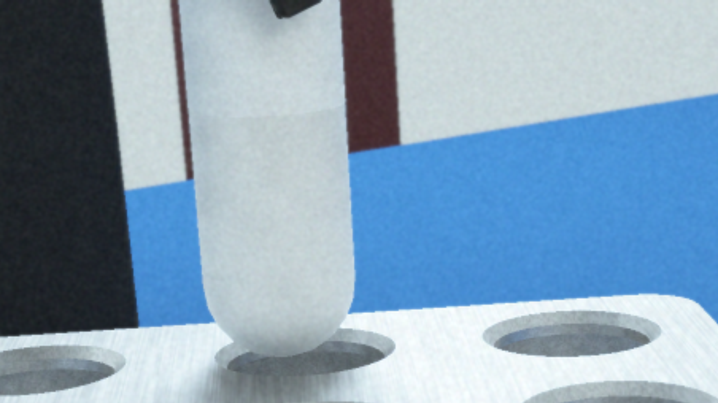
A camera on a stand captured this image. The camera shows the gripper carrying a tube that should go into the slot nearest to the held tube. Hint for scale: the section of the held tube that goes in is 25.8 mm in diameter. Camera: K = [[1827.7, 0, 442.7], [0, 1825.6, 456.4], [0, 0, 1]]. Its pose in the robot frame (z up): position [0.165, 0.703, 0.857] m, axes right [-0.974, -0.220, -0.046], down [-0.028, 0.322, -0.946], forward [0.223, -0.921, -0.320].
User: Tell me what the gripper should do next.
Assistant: Move the tube 3.7 mm right and 1.2 mm away from the camera. Then guide it straight in.
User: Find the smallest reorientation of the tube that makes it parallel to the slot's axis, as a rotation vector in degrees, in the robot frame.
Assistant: [-1, 0, 0]
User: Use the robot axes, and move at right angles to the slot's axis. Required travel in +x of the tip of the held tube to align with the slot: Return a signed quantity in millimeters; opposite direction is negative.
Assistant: -3.1
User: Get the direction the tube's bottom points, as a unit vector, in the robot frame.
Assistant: [0.00, 0.01, -1.00]
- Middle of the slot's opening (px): x=305, y=350
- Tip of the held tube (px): x=284, y=353
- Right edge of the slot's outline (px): x=384, y=345
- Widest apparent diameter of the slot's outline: 158 px
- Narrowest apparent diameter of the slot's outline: 41 px
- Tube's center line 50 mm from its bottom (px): x=263, y=58
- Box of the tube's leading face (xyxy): [269, 349, 299, 357]
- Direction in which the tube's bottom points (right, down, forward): [0.04, 0.95, 0.31]
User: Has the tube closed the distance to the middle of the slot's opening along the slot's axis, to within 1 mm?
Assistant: Yes
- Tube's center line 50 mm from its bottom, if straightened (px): x=261, y=58
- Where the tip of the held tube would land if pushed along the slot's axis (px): x=284, y=354
